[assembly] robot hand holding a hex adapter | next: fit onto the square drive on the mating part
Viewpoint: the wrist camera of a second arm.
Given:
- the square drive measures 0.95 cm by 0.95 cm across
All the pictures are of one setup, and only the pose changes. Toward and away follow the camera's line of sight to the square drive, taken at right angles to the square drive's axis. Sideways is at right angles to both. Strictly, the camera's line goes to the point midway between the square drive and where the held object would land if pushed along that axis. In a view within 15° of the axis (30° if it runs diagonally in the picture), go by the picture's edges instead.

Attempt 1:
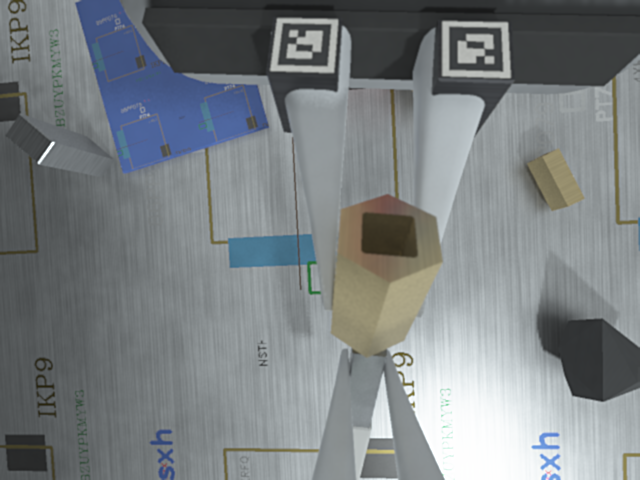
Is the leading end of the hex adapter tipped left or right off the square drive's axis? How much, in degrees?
Left, 3°
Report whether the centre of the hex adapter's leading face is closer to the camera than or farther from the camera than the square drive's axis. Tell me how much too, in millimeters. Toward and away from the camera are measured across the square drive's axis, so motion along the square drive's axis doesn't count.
Closer, 1.6 mm
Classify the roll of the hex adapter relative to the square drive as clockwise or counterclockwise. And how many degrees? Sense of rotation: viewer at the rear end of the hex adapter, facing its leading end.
Counterclockwise, 1°
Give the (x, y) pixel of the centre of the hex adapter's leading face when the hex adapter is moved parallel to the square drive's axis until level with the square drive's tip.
(363, 343)

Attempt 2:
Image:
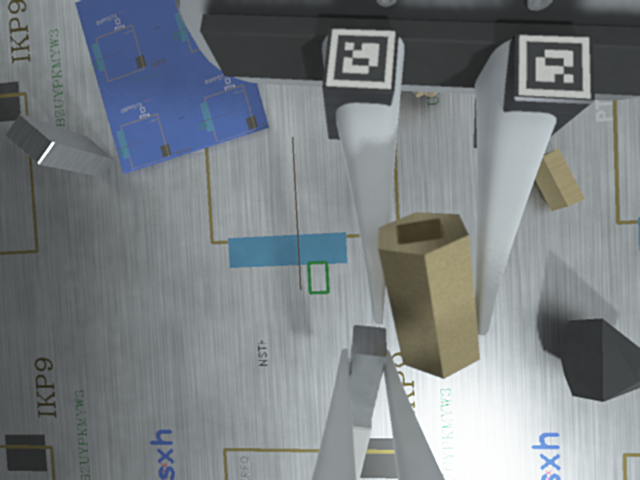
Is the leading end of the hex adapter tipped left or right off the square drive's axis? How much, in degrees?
Right, 20°
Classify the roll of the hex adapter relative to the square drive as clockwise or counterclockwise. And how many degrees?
Clockwise, 1°
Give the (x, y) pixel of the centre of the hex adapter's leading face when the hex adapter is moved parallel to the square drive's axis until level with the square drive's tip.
(433, 359)

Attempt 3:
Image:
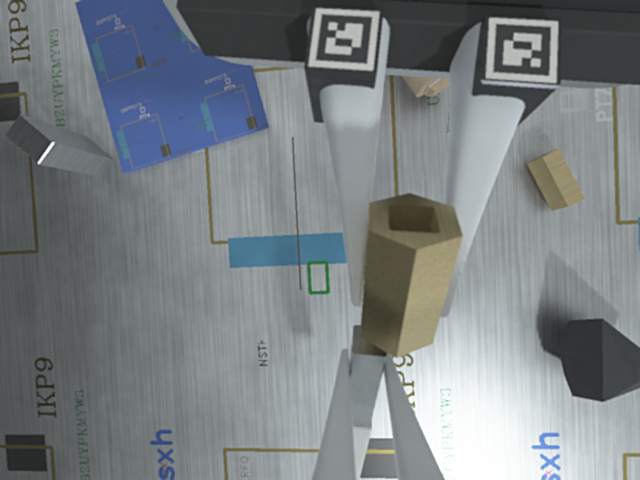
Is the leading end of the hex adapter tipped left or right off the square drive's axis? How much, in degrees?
Right, 2°
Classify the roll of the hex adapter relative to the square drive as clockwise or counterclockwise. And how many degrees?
Clockwise, 1°
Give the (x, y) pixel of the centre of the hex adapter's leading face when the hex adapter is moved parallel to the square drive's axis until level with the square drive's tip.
(391, 341)

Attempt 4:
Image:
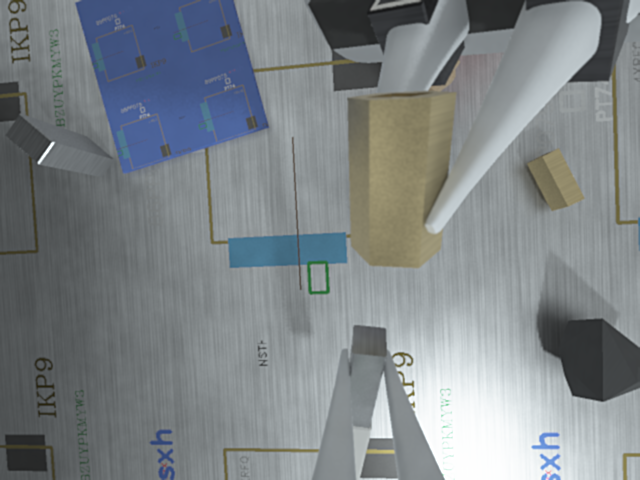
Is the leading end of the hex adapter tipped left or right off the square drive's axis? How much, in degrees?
Right, 8°
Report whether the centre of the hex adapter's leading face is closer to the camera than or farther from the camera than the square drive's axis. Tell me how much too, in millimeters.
Farther, 6.2 mm
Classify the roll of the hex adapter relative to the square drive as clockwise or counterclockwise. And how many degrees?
Clockwise, 35°
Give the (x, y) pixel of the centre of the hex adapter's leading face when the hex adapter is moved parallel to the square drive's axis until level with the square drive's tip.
(380, 324)

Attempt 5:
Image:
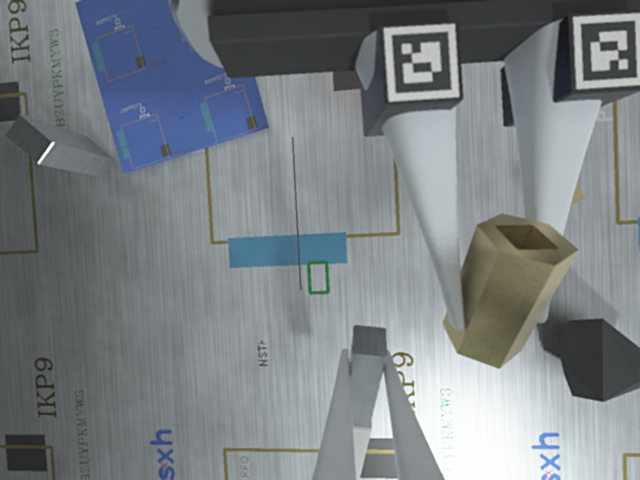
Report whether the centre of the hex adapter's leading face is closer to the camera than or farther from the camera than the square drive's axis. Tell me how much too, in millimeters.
Farther, 14.5 mm
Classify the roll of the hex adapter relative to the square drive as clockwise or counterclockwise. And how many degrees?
Counterclockwise, 12°
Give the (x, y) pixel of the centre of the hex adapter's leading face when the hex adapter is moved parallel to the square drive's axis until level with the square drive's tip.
(478, 339)

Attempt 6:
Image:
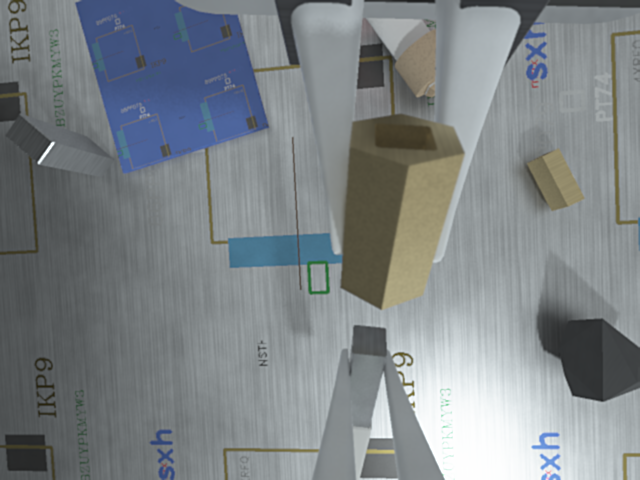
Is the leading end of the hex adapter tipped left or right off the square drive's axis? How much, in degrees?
0°
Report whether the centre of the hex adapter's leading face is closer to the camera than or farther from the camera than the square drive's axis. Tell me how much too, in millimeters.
0.0 mm
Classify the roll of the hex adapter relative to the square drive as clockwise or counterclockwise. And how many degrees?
0°
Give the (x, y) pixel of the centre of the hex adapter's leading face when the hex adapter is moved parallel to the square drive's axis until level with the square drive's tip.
(369, 340)

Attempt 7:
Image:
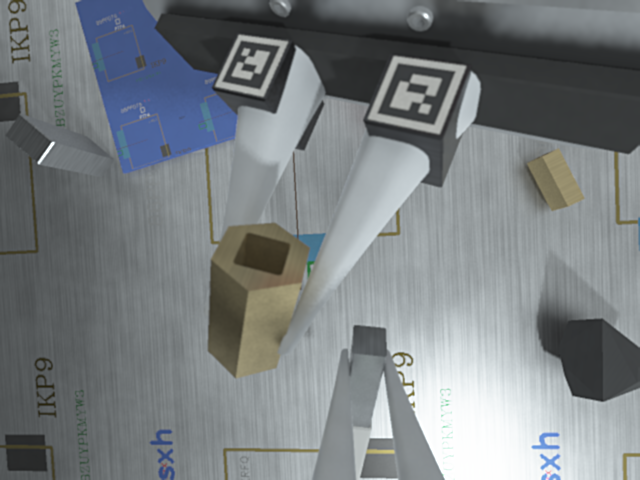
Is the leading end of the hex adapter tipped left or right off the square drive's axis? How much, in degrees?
Left, 13°
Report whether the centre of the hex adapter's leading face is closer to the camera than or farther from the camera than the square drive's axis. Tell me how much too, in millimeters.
Closer, 1.9 mm
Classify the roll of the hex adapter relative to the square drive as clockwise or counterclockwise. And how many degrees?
Clockwise, 1°
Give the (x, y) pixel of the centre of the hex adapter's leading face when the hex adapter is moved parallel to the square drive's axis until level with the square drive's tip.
(249, 349)

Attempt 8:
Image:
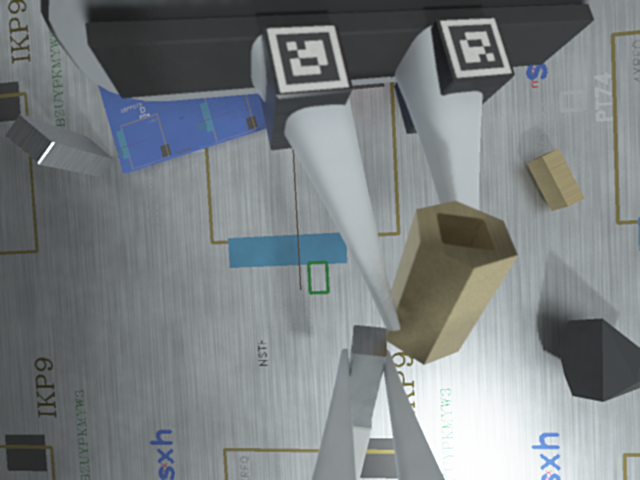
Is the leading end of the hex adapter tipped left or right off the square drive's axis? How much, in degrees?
Left, 4°
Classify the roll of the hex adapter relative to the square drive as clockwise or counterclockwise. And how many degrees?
Clockwise, 1°
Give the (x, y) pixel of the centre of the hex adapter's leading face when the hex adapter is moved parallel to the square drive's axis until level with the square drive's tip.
(414, 346)
